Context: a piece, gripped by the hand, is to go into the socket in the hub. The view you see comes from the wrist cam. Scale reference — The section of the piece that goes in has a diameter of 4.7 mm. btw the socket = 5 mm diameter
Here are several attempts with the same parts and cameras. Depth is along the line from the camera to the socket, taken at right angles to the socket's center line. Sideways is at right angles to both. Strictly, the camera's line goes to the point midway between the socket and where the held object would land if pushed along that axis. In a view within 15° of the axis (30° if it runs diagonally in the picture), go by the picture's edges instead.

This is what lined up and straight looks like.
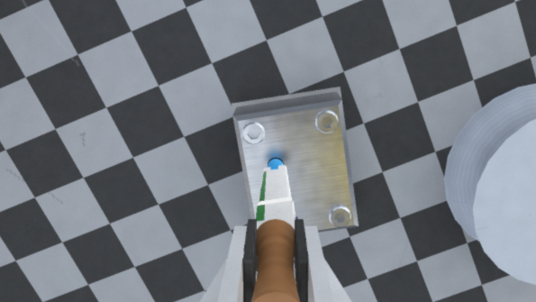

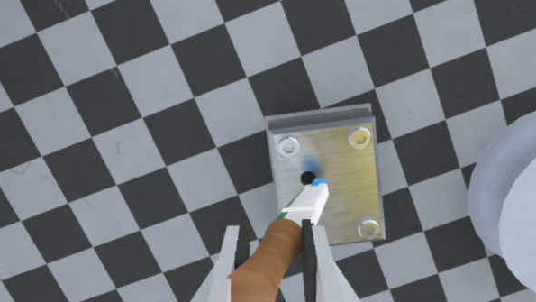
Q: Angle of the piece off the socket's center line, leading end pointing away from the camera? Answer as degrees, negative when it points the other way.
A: 10
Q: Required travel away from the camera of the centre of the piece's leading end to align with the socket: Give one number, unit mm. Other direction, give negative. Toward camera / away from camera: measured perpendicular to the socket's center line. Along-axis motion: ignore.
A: -1
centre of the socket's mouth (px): [308, 178]
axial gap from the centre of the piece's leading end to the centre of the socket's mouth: 6 mm

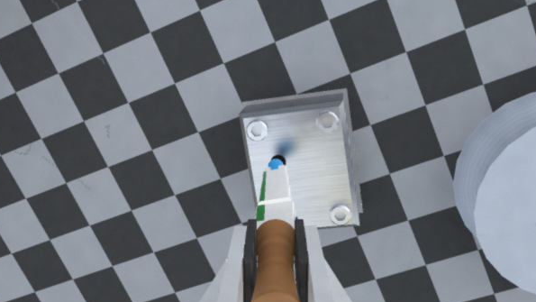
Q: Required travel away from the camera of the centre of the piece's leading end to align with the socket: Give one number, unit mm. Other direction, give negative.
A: 1
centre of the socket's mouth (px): [278, 162]
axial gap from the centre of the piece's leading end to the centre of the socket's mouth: 7 mm

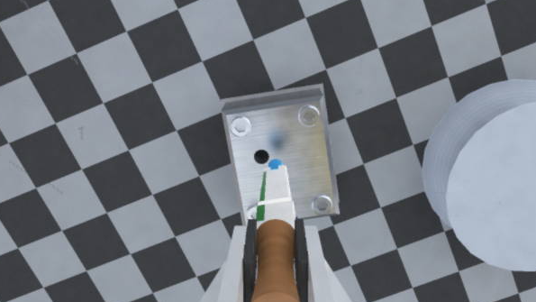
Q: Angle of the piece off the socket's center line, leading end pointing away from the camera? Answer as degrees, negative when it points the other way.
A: 0
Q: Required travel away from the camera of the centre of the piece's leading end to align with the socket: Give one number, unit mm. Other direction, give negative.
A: 1
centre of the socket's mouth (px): [261, 156]
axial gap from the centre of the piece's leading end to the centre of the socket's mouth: 11 mm
